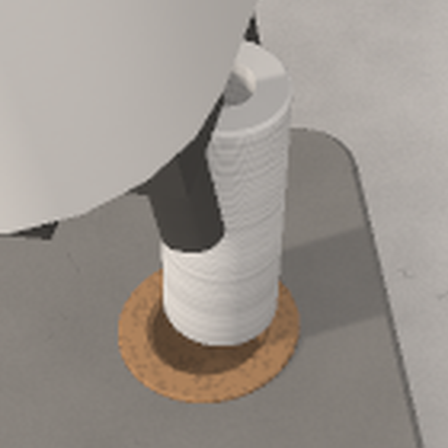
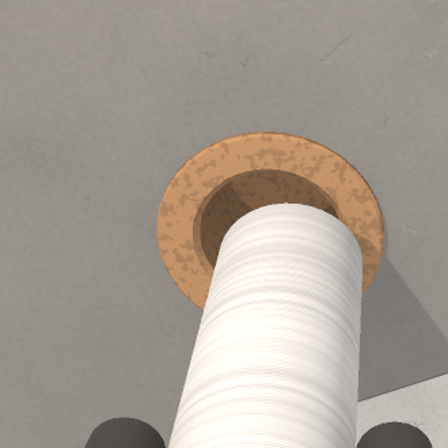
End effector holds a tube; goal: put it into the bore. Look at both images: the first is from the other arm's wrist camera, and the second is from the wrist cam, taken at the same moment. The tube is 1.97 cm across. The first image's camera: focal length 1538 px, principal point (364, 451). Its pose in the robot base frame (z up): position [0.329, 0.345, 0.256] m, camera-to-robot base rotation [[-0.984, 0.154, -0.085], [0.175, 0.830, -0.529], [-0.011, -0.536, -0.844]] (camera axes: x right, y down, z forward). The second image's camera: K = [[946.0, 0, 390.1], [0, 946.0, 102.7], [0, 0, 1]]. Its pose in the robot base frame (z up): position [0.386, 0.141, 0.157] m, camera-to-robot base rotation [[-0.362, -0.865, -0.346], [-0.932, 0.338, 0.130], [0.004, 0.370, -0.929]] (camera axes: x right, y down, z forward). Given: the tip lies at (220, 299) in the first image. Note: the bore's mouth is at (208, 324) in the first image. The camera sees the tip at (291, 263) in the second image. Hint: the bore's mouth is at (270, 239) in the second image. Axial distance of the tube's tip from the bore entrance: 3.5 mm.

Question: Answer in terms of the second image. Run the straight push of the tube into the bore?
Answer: No. Swing the tube's rear end 6° towards the camera, pivoting on its tip. Shift the tube 3.5 mm left and 1.0 mm towards the camera. Then guide it straight in.
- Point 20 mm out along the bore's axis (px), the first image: (196, 250)
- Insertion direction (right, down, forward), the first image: [0.01, 0.54, 0.84]
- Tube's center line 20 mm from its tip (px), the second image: (275, 367)
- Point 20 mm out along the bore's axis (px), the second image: (251, 323)
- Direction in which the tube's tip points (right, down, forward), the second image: [0.00, -0.47, 0.88]
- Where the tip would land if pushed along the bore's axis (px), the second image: (293, 249)
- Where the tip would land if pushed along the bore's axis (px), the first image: (222, 312)
